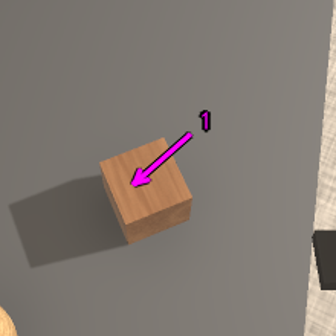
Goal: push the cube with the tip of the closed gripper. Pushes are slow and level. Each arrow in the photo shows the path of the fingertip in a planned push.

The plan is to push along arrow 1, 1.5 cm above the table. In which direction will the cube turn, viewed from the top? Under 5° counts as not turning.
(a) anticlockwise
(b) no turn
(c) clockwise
a
